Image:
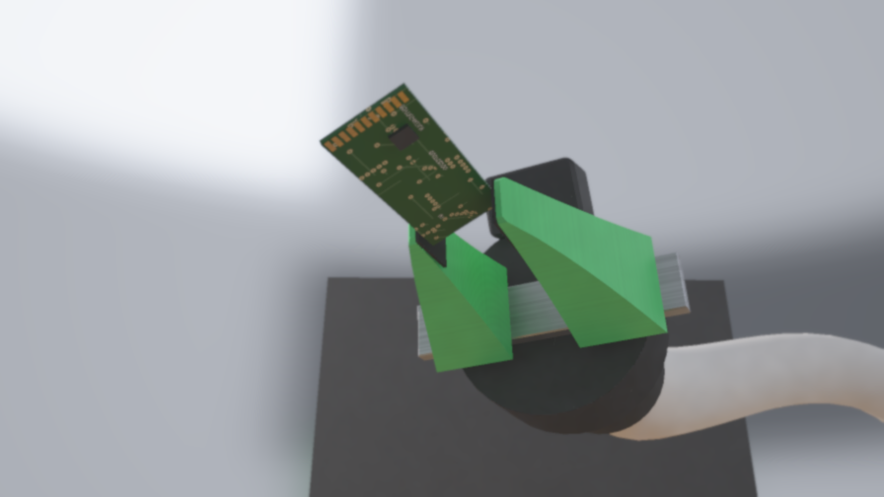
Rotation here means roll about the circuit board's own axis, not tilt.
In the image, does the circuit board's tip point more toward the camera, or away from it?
toward
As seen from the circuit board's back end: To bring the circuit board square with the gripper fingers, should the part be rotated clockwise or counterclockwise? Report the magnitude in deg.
21 degrees counterclockwise
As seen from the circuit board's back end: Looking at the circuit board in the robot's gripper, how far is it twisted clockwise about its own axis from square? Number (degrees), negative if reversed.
21
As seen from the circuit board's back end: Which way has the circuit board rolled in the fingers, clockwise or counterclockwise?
clockwise
